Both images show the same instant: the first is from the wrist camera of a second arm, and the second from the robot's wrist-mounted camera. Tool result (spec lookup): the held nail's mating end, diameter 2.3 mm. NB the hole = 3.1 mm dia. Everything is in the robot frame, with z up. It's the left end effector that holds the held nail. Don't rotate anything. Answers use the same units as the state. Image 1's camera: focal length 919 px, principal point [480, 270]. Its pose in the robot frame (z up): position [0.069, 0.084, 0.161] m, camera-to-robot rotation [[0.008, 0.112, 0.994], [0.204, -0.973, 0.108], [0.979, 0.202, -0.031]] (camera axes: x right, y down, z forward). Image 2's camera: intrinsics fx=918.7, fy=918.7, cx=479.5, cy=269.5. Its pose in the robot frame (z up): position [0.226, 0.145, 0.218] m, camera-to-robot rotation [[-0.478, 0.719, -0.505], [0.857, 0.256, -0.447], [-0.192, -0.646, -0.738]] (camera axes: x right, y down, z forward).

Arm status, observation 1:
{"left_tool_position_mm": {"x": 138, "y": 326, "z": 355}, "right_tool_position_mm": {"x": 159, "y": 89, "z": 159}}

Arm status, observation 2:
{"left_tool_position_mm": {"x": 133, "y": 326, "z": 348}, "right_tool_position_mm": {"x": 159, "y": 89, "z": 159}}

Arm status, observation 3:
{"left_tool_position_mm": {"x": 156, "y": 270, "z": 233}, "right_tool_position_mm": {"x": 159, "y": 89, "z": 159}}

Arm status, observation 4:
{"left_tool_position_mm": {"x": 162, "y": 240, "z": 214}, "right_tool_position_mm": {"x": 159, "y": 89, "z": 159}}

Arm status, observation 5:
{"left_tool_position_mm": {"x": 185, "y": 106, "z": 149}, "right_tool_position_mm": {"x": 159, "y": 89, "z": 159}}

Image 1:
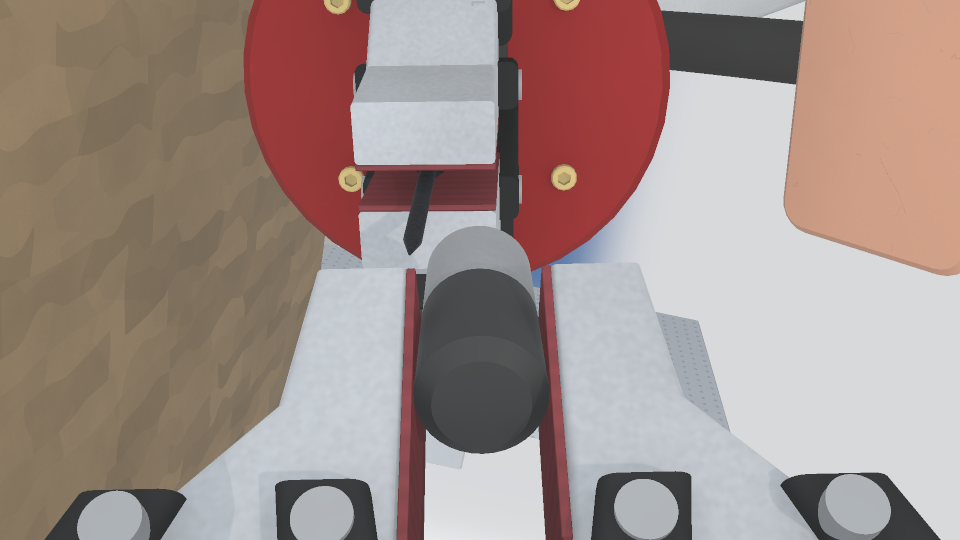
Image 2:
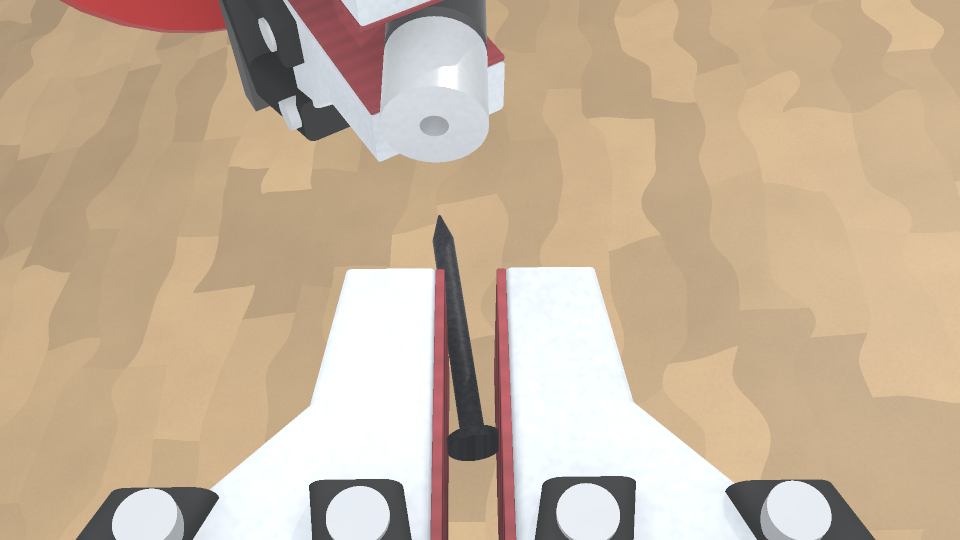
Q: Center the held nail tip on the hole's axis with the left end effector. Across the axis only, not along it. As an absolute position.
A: {"x": 185, "y": 108, "z": 157}
